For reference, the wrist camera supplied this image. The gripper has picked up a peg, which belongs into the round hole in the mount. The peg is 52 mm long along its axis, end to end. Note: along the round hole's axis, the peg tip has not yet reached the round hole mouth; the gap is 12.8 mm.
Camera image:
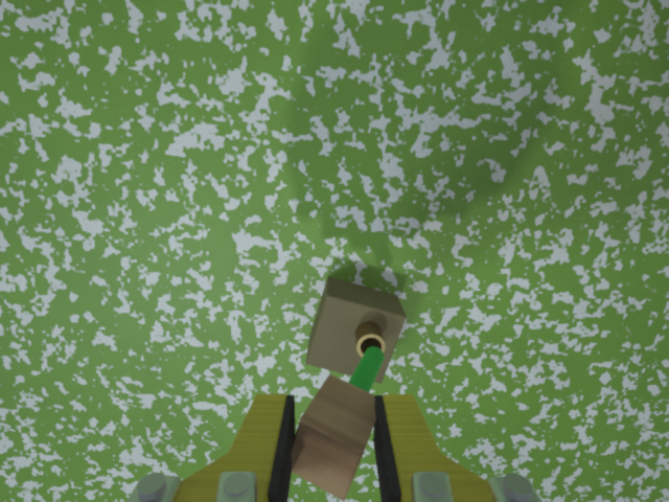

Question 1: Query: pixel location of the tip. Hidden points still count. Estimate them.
[375, 354]

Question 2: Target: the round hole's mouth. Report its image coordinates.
[371, 347]

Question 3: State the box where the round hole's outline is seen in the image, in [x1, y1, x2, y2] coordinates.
[360, 337, 381, 356]

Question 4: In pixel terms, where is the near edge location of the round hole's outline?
[369, 337]

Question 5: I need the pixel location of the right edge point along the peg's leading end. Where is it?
[381, 354]

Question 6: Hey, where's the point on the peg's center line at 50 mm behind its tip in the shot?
[324, 456]

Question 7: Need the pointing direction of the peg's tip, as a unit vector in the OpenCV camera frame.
[0.33, -0.23, 0.91]

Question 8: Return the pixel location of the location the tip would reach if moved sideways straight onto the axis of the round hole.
[374, 365]

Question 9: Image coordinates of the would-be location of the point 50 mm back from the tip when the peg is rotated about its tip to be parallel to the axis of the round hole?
[397, 468]

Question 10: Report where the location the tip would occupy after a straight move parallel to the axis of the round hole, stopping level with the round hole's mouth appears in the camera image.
[371, 337]

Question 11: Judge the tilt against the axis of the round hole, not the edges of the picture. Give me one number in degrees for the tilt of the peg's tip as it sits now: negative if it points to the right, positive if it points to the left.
-19°

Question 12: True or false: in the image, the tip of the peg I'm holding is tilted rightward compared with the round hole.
True

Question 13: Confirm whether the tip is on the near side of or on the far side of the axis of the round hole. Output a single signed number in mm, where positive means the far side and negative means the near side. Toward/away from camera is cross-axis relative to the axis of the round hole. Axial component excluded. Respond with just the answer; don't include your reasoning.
-4.2

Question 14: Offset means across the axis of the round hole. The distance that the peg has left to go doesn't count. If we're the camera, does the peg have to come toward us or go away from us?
away from us

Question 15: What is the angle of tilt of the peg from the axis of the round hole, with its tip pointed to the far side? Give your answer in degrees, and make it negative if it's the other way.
5

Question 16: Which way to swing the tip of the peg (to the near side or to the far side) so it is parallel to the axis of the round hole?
near side
